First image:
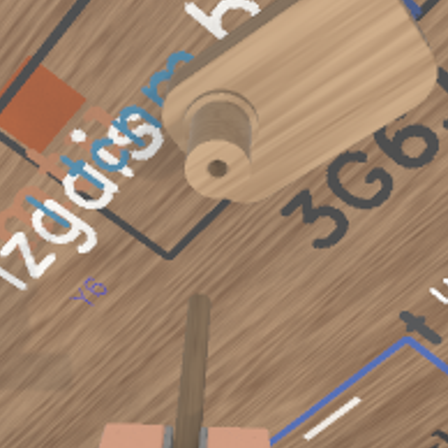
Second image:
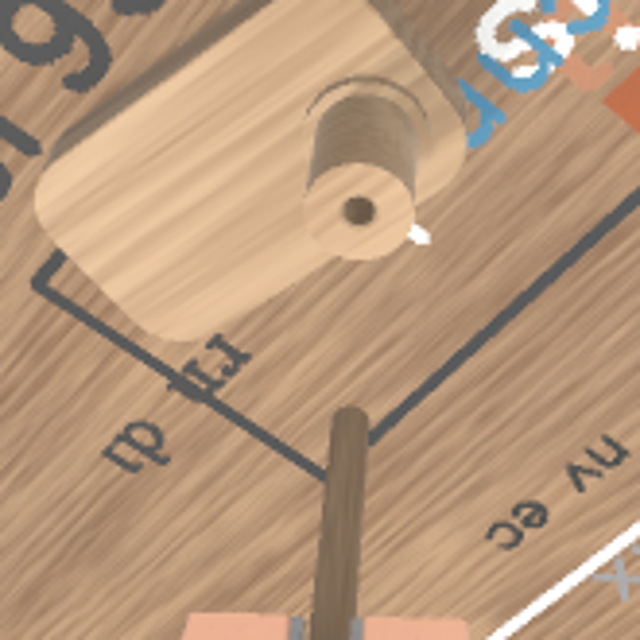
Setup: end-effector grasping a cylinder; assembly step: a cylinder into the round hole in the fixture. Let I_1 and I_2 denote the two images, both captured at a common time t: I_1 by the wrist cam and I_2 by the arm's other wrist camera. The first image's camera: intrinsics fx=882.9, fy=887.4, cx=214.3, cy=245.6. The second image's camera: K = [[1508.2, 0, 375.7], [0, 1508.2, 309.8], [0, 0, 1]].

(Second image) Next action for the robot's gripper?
Move the cylinder 1.5 mm left and 1.7 mm away from the camera. Then push it straight in.
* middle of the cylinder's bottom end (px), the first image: [199, 302]
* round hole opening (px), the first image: [217, 170]
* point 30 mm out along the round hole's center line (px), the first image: [212, 236]
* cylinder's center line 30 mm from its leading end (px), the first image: [190, 409]
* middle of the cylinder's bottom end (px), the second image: [350, 421]
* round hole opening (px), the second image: [358, 212]
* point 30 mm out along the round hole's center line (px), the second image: [347, 328]
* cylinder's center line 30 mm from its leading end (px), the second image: [334, 604]
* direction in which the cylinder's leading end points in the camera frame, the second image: [0.04, -0.56, 0.83]
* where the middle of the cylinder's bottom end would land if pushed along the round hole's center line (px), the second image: [369, 203]
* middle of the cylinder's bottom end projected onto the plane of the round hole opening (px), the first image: [211, 175]

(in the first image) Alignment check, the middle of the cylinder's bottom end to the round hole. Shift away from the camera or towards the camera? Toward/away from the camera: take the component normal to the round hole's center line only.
towards

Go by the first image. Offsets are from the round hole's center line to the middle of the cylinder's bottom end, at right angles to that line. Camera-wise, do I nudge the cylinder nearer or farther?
nearer
